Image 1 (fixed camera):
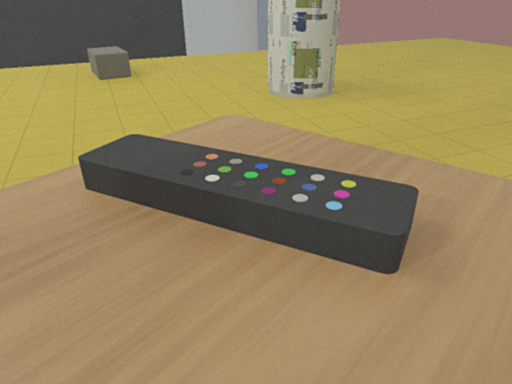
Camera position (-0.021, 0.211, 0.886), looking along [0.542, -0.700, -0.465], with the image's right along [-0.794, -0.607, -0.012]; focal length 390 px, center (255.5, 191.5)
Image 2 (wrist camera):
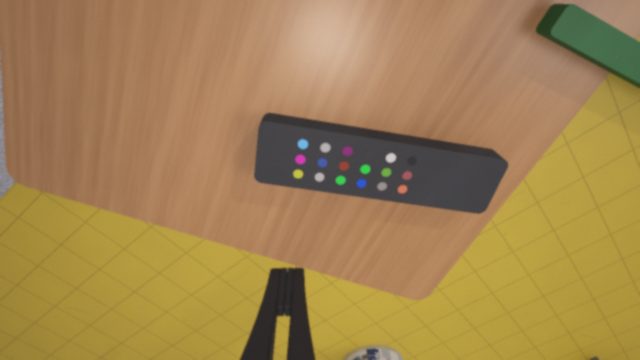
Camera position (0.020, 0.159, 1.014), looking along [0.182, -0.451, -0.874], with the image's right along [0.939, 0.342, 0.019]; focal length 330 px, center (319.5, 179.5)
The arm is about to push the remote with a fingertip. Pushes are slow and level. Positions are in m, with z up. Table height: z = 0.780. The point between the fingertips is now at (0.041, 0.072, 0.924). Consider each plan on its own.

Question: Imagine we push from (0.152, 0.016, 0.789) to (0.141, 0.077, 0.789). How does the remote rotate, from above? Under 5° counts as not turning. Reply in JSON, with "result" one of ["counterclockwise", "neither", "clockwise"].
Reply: {"result": "counterclockwise"}

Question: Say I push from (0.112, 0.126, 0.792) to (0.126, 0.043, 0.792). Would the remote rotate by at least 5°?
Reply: Yes.

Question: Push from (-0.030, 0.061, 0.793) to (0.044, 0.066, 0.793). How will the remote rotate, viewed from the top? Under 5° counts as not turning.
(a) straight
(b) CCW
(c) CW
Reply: a

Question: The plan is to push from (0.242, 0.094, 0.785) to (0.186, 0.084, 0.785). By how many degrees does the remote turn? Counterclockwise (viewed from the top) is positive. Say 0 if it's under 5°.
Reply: 0

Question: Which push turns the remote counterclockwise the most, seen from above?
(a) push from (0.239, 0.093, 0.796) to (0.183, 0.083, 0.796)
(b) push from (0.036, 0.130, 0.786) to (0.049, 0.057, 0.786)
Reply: (b)

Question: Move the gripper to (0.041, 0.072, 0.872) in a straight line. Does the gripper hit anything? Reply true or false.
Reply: false

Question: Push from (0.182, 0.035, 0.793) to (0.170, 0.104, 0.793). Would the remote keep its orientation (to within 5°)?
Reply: No

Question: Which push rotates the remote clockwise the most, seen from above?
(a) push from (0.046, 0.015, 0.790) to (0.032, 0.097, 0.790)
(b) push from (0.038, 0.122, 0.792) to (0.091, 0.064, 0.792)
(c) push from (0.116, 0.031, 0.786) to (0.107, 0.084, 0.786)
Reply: (a)

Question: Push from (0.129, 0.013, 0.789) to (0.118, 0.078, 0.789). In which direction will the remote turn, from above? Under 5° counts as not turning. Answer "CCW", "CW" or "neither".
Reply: CCW
